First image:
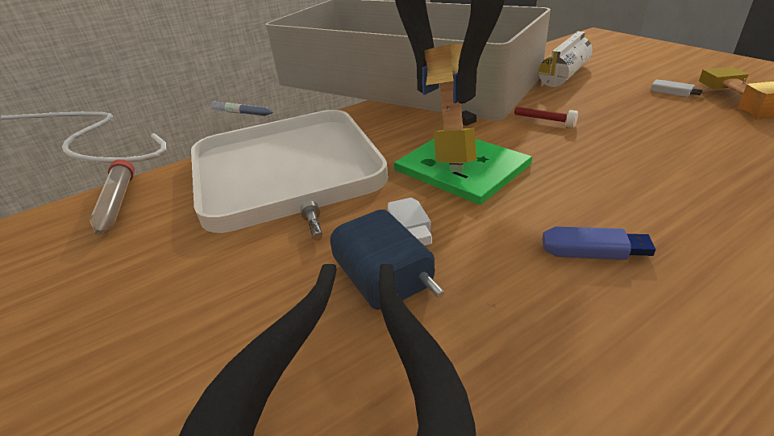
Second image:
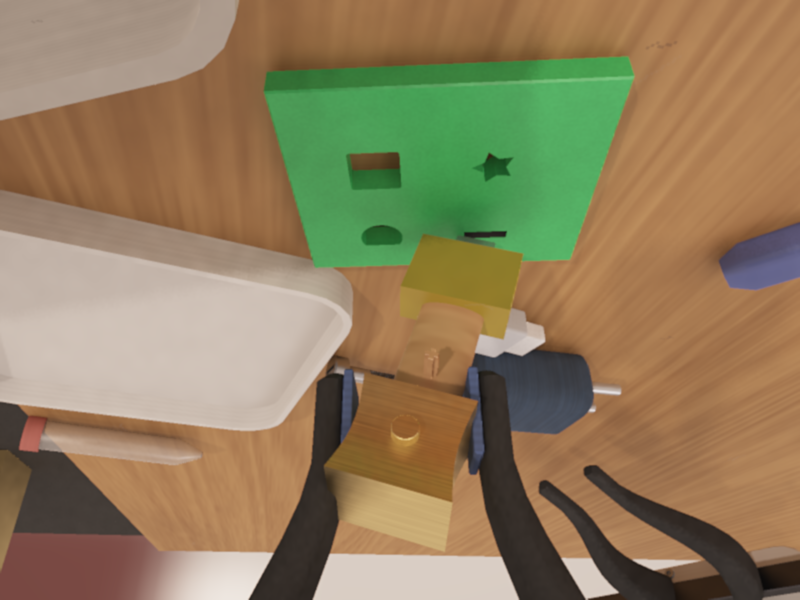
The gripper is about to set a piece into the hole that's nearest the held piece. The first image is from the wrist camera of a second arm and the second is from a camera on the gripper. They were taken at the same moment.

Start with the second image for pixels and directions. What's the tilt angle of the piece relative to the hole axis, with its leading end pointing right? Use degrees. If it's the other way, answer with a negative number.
15

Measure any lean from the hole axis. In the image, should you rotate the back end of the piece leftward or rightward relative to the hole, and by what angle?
Rightward, 15°

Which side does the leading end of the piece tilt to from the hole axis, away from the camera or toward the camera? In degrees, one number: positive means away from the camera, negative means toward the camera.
16

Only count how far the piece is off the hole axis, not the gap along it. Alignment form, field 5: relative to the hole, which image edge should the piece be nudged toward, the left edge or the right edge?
Right edge

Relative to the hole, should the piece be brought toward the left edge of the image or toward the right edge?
It should be brought toward the right edge.
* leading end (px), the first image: [456, 171]
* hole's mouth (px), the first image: [460, 174]
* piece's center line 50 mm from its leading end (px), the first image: [450, 91]
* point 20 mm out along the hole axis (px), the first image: [460, 147]
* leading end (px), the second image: [476, 241]
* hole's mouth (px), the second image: [485, 234]
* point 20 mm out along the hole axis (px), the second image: [492, 300]
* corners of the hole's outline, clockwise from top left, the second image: [464, 232], [507, 230], [505, 237], [463, 238]
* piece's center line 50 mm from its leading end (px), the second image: [425, 393]
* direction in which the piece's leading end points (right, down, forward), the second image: [0.29, -0.68, 0.67]
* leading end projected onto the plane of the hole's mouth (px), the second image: [475, 236]
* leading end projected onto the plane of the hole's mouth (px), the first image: [456, 173]

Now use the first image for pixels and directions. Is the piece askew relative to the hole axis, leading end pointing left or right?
right

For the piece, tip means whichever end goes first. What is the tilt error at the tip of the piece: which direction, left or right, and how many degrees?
Right, 6°
